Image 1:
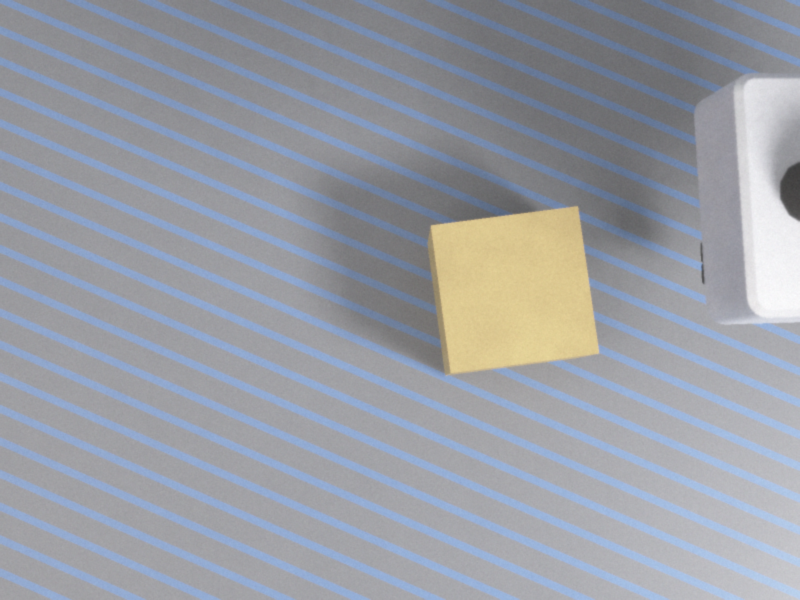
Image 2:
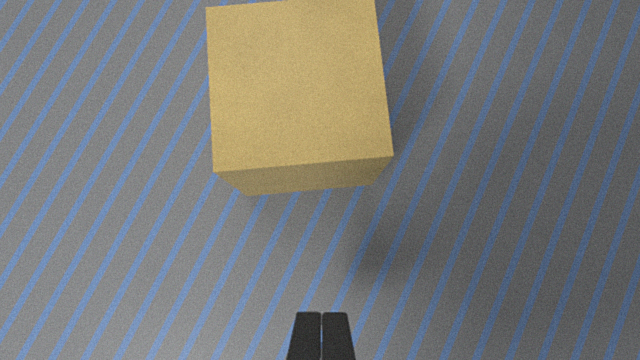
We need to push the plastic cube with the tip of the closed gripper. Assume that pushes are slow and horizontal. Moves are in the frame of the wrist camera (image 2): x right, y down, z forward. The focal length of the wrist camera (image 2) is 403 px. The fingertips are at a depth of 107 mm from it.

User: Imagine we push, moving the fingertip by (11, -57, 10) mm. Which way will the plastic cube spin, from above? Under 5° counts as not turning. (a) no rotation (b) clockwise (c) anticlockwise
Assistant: c

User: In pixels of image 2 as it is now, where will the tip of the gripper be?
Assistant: (358, 127)

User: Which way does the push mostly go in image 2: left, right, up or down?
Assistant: up

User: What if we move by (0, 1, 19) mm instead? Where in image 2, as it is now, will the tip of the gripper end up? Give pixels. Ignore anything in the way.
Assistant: (321, 314)
